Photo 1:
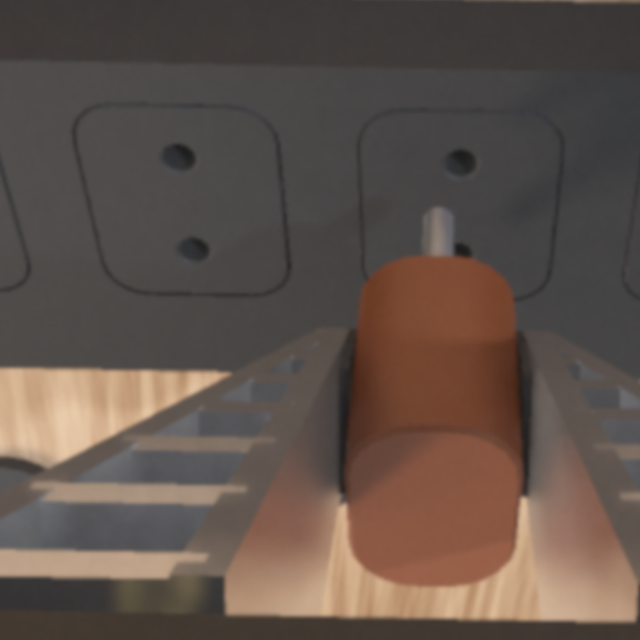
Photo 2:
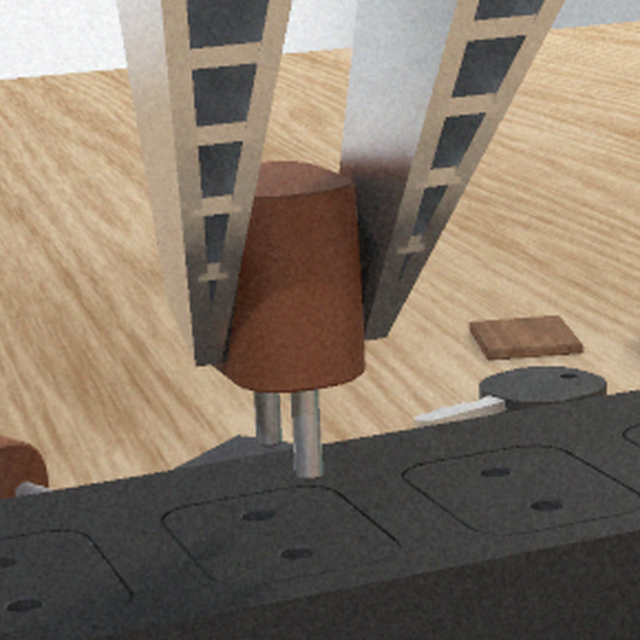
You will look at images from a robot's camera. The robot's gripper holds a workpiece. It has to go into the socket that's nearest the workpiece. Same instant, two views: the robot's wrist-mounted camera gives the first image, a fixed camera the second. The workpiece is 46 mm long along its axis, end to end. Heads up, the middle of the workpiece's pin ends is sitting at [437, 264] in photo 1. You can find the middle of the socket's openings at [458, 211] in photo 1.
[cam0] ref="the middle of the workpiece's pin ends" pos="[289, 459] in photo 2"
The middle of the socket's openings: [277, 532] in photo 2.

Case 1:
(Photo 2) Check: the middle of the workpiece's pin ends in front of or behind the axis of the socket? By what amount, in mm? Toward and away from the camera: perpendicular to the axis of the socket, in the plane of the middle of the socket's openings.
2.0 mm behind
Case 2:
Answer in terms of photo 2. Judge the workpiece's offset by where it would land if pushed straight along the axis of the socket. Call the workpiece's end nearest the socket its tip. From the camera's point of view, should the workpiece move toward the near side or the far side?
Toward the near side.
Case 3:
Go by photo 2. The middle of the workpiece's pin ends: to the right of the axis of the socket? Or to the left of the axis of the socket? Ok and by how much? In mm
2.7 mm right
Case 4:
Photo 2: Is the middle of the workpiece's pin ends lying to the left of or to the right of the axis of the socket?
Right
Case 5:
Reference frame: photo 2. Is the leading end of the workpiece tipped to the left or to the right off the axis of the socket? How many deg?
0°
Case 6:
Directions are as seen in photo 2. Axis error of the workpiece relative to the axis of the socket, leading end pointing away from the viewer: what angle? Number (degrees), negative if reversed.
0
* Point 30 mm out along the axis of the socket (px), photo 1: [459, 347]
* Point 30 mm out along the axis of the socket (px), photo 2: [265, 353]
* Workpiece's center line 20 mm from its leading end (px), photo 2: [281, 339]
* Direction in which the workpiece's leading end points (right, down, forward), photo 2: [0.06, 0.98, 0.19]
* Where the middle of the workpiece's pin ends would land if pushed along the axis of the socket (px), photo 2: [293, 526]
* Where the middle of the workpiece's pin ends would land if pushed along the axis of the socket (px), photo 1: [438, 216]
